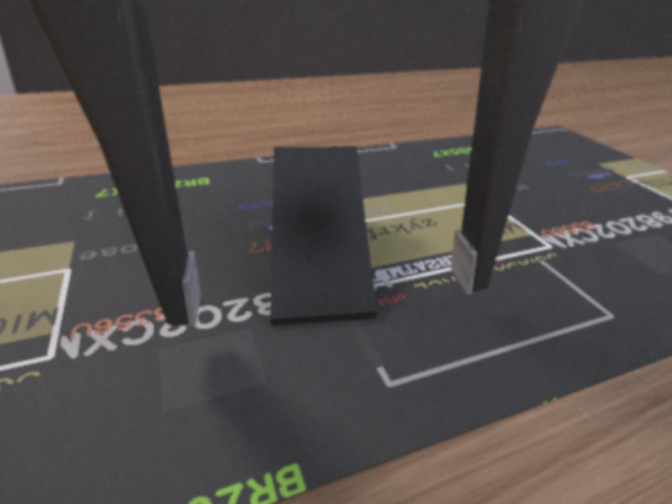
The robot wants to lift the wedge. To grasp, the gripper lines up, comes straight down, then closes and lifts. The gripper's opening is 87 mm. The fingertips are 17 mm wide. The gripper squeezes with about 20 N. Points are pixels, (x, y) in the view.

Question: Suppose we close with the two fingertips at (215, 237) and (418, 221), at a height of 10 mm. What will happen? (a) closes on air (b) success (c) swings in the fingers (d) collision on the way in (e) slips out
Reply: b
